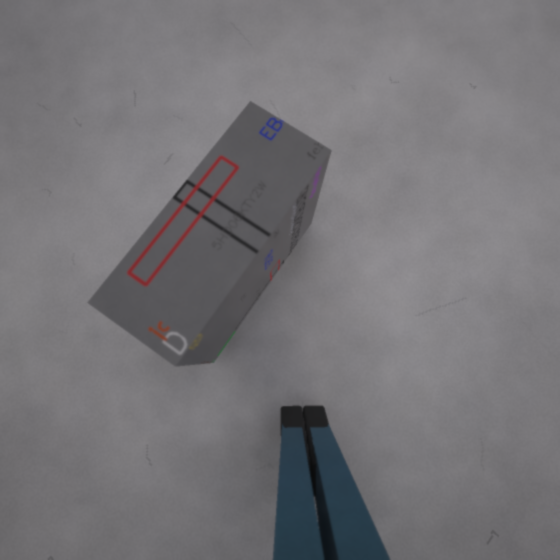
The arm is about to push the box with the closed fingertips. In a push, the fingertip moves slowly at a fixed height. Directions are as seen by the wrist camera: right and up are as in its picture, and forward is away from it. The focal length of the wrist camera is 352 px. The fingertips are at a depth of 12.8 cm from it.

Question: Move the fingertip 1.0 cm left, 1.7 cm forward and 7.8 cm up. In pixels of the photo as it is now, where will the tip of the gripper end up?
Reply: [275, 215]

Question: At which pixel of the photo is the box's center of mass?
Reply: [229, 252]

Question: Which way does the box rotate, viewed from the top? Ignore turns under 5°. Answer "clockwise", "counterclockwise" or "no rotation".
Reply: counterclockwise
